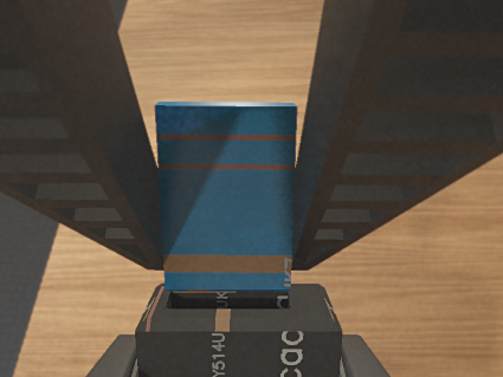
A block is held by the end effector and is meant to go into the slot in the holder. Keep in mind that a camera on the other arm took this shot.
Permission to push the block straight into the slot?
Yes. It's lined up and straight, so guide it straight in.
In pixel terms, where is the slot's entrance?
(228, 299)
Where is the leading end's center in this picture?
(228, 284)
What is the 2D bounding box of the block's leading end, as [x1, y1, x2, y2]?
[168, 278, 286, 291]
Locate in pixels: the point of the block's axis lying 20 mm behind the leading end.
(227, 201)
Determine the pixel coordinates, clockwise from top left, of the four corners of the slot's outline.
(170, 290), (288, 291), (291, 309), (163, 308)
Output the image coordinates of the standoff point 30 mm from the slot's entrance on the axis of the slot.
(227, 173)
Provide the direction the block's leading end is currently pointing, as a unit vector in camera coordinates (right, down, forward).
[-0.01, 0.95, 0.31]
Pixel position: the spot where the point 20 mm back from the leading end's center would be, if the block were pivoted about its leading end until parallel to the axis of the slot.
(227, 201)
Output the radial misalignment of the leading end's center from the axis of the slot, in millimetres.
0.0
